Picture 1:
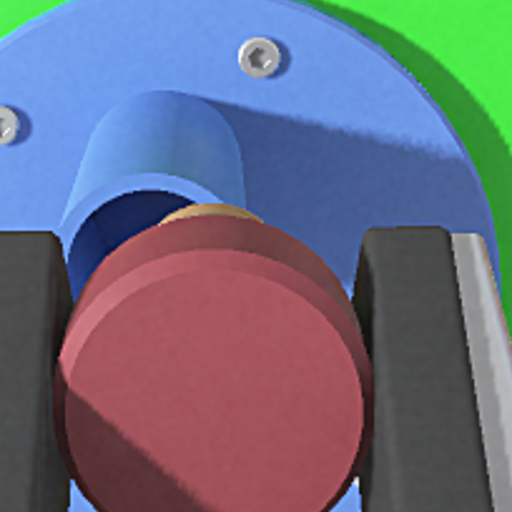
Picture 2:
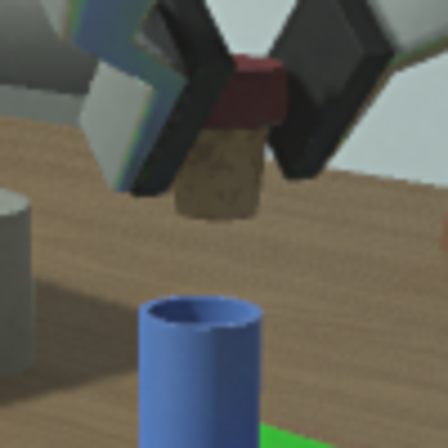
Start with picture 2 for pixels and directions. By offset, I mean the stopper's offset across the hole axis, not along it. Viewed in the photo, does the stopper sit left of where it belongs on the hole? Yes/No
No

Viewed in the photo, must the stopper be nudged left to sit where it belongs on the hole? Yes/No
Yes

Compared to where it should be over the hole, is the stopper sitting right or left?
right

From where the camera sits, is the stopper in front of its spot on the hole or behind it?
behind

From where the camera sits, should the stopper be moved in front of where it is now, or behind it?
in front
